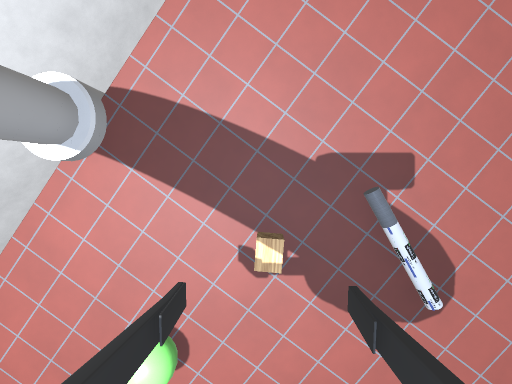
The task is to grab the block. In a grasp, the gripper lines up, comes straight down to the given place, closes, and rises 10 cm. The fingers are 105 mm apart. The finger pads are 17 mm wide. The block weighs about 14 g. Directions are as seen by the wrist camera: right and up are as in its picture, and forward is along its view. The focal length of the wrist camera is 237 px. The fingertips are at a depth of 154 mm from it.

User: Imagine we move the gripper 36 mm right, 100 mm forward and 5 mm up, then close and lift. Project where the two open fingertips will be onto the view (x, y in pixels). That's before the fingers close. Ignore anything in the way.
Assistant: (246, 249) and (344, 250)

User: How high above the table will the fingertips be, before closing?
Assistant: 7 mm

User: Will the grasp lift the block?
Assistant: Yes.

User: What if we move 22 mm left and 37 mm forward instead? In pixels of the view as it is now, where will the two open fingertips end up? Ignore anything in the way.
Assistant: (172, 274) and (302, 276)

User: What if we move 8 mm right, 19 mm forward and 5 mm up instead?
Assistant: (204, 276) and (348, 279)
